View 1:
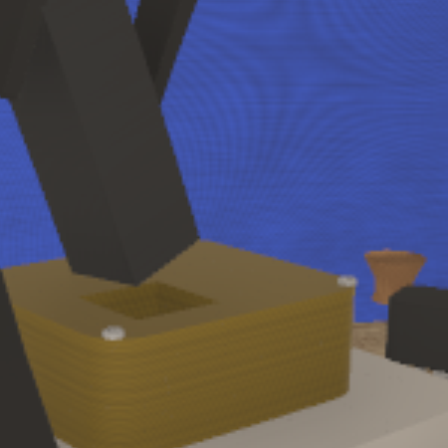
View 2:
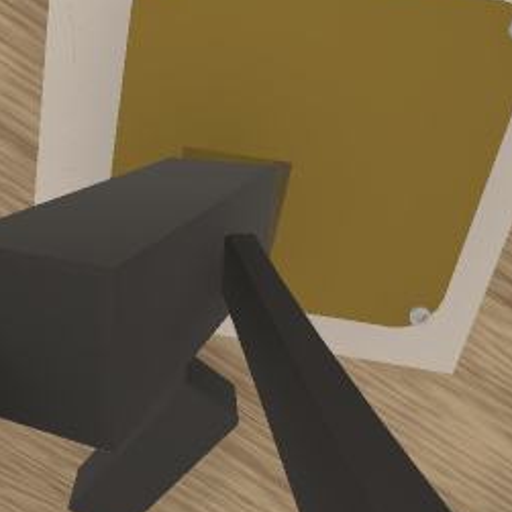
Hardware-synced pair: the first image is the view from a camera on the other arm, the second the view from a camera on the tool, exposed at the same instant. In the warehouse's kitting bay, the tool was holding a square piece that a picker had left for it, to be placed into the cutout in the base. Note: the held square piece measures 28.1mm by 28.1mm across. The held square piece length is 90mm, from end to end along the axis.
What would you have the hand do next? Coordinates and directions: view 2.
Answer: Tilt the square piece's rear end 19 degrees to the right and 6 degrees away from the viewer, pivoting on its tip. Turn it 7 degrees clockwise, as seen from its rear end. Shift the square piece 3 mm to the right and 2 mm away from the viewer. Then slide it straight in.
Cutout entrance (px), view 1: (148, 299)
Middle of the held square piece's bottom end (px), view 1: (136, 258)
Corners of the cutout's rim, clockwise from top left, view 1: (77, 297), (157, 281), (220, 302), (137, 320)
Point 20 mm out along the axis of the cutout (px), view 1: (147, 234)
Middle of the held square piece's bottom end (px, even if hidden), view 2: (219, 212)
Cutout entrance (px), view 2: (227, 206)
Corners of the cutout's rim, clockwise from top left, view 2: (183, 146), (292, 162), (268, 264), (166, 247)
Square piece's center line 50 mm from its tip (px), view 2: (141, 266)
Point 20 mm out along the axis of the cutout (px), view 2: (230, 227)
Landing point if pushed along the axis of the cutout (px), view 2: (217, 200)
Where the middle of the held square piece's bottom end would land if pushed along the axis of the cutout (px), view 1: (136, 300)
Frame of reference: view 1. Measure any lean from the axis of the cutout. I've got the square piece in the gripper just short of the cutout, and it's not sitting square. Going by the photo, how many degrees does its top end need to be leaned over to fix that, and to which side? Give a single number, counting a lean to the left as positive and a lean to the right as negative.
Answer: -16°
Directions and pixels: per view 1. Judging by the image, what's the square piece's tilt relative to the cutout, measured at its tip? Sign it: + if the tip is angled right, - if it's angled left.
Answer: 16°
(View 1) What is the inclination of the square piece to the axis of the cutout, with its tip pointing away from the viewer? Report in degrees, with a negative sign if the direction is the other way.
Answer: +13
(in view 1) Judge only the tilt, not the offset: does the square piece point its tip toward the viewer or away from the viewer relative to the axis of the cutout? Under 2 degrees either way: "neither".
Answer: Away
